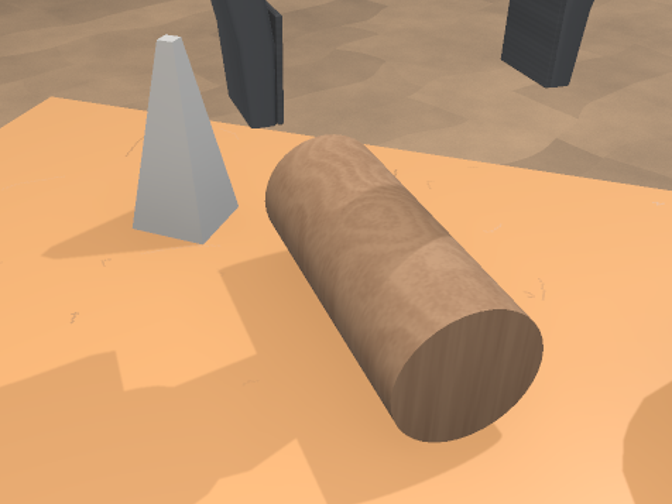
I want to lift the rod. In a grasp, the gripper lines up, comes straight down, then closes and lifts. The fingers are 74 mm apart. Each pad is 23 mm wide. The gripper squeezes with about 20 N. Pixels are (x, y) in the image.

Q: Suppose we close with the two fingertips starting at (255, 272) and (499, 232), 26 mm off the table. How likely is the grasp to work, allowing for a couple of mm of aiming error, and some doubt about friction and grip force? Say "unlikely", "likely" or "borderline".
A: borderline
